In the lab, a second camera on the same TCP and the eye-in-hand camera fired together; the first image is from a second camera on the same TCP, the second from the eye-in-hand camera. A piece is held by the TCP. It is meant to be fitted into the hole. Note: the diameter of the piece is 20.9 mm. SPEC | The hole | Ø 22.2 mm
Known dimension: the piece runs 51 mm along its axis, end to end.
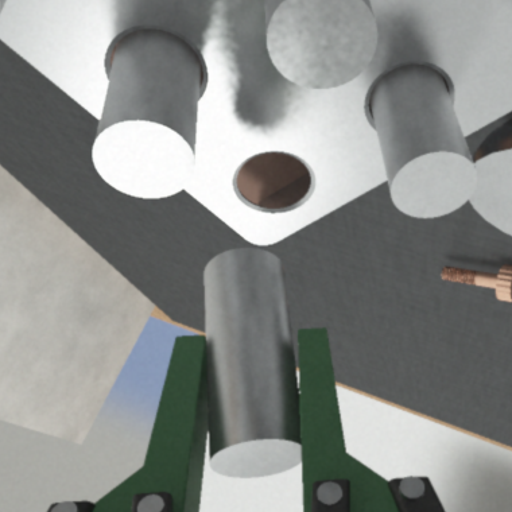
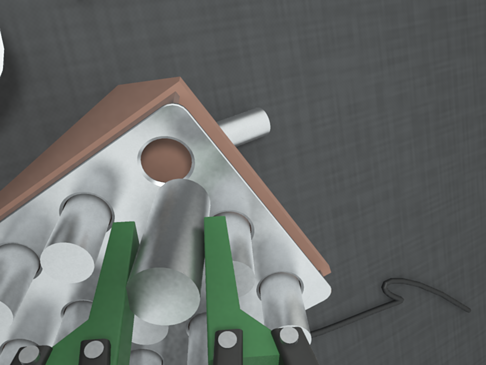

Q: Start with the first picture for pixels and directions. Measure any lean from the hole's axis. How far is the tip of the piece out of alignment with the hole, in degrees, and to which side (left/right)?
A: 2.8 degrees, left
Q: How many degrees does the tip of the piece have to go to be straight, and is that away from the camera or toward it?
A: 2.5°, away from the camera
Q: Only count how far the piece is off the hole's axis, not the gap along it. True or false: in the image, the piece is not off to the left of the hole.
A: False
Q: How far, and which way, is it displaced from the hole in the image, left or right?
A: 9 mm left
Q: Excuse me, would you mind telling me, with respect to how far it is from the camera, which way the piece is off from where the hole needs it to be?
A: Too far from the camera
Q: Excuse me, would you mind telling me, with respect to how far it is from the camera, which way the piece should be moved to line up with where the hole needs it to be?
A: Nearer the camera
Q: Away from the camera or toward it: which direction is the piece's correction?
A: Toward the camera.
